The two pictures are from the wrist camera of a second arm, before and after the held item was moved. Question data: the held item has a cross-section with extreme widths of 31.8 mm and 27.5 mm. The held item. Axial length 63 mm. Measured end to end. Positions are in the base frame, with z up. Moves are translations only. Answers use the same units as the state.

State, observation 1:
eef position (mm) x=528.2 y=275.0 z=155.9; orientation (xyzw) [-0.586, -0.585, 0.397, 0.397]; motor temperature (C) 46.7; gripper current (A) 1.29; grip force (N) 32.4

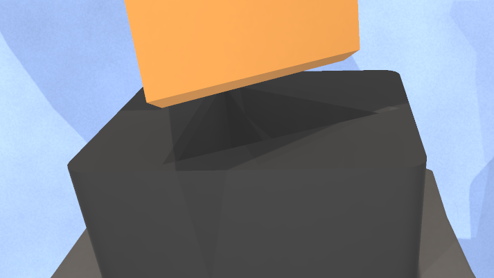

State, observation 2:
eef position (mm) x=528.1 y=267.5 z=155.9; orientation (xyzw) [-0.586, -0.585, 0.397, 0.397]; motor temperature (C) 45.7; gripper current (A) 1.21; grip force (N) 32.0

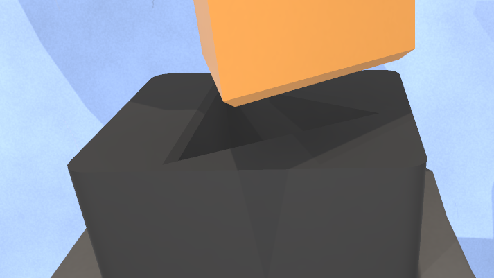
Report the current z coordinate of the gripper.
155.9
